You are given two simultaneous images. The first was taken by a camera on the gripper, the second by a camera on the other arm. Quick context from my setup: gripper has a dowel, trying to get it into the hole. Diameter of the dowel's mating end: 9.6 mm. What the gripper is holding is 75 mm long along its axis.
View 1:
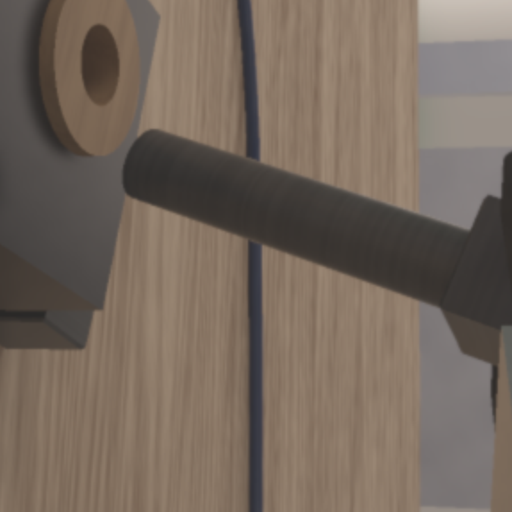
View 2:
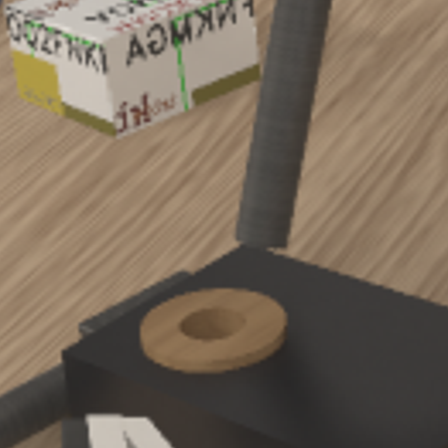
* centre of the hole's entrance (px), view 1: (100,64)
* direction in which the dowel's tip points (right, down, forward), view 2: [-0.13, 0.97, 0.22]
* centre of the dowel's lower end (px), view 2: (260,242)
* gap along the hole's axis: 9 mm
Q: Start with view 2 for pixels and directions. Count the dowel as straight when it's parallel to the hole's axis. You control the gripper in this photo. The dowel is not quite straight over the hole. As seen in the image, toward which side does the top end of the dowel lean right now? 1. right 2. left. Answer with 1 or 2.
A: 1
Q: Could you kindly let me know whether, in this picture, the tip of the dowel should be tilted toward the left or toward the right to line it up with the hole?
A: The tip should be tilted toward the right.
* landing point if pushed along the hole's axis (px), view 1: (81,165)
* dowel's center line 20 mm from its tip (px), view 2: (280,133)
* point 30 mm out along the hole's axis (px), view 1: (306,56)
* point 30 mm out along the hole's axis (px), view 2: (192,169)
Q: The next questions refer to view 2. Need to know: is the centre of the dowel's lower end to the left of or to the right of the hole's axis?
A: right
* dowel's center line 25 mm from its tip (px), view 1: (308,218)
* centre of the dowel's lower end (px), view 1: (146,163)
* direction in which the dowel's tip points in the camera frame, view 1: [-0.89, -0.22, 0.40]
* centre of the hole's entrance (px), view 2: (212,323)
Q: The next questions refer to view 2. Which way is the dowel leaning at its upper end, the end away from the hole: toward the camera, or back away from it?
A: Back away from it
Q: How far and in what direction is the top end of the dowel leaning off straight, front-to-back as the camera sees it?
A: 12° away from the camera
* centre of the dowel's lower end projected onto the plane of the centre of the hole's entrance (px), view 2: (266,288)
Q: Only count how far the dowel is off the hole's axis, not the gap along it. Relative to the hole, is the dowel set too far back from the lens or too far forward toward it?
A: Too far back from the lens, 11 mm.
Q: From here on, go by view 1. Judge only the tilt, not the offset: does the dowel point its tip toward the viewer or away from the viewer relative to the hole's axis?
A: away
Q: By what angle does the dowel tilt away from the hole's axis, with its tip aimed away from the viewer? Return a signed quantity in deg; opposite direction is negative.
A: 12
